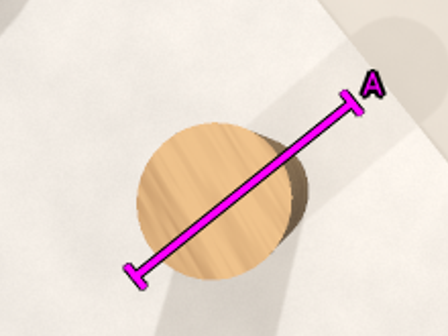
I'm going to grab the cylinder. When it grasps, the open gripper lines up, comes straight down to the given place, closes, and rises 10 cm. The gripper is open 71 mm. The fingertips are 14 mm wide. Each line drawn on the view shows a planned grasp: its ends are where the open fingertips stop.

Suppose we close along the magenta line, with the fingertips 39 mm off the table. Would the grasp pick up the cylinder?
Yes.
